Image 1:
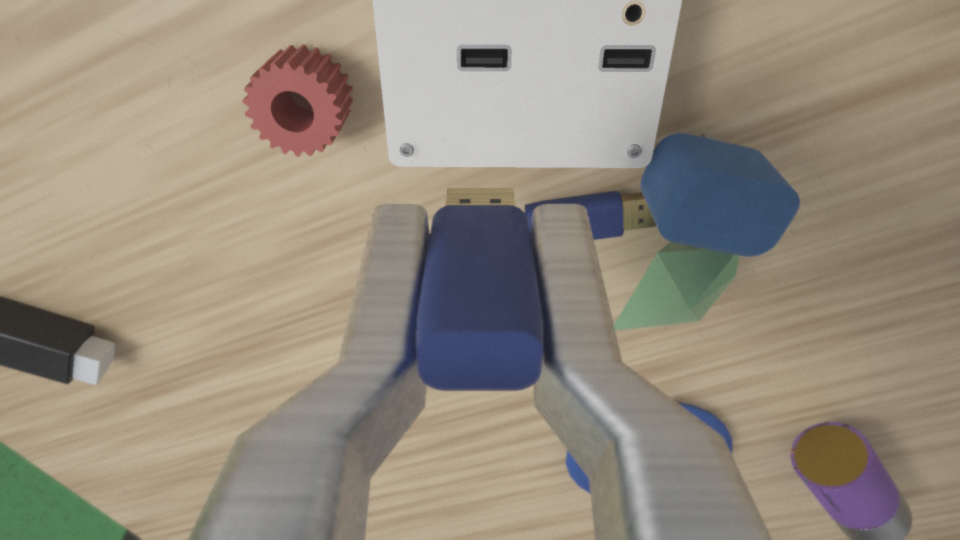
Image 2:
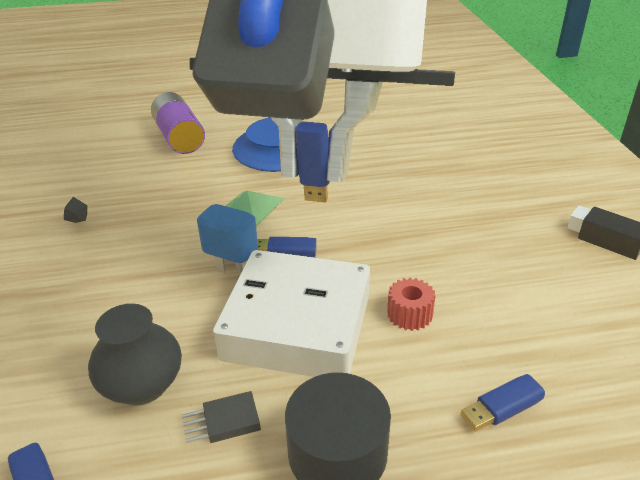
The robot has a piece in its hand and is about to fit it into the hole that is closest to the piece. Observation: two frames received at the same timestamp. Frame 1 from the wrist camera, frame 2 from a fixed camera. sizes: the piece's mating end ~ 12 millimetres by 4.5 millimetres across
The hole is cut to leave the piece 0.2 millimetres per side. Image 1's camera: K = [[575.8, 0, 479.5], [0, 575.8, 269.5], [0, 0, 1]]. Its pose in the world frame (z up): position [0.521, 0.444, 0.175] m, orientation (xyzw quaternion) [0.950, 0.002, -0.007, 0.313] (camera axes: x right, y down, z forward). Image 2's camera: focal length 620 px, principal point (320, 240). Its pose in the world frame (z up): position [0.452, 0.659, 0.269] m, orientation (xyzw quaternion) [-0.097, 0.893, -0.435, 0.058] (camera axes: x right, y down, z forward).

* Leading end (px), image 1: (480, 198)
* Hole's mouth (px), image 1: (484, 58)
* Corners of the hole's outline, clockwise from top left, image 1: (460, 48), (508, 48), (507, 67), (460, 67)
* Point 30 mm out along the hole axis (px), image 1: (482, 99)
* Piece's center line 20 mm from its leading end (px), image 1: (480, 255)
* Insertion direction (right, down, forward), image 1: [0.02, -0.59, 0.80]
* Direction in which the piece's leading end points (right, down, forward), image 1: [0.00, -0.54, 0.84]
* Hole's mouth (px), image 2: (315, 292)
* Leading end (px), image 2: (316, 199)
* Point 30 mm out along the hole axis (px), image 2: (314, 253)
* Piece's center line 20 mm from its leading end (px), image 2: (314, 168)
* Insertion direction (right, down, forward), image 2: [0.02, 0.79, 0.61]
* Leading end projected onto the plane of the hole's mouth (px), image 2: (318, 284)
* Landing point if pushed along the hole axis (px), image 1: (483, 85)
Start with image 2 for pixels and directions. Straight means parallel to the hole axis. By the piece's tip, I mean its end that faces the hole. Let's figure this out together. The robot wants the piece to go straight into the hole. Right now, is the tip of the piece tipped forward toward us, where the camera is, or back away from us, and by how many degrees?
Back away from us, 4 degrees.
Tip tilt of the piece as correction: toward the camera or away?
As correction, the tip should be tilted 4° toward the camera.
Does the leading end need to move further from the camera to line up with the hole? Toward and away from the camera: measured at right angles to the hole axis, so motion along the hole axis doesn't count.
No
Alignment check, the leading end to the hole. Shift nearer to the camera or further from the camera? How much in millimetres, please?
7 mm nearer
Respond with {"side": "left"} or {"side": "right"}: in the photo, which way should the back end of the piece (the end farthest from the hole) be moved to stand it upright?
{"side": "right"}
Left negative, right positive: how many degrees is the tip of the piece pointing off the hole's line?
2°
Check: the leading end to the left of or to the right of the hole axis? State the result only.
Right
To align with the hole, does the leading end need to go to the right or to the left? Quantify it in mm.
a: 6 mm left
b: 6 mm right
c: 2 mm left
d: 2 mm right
c
